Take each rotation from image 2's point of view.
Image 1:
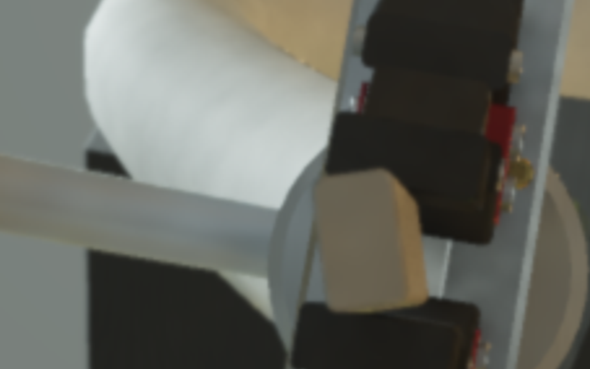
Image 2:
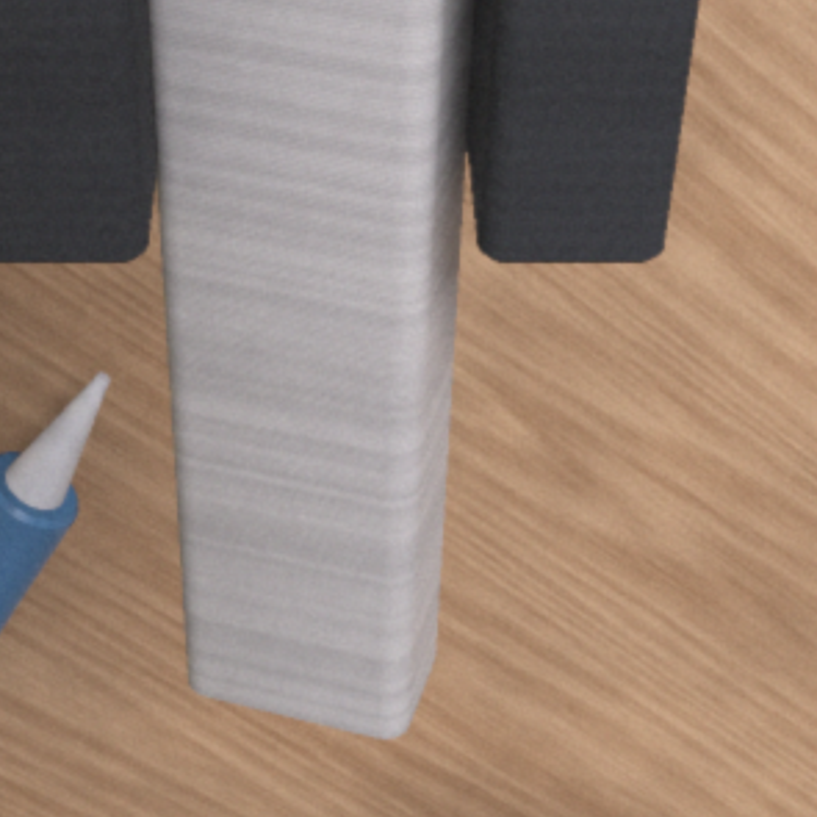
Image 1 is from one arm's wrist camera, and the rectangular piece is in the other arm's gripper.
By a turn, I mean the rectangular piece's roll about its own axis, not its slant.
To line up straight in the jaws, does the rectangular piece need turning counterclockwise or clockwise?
counterclockwise
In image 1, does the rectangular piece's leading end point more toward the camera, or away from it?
toward
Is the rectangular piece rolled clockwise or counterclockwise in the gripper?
clockwise
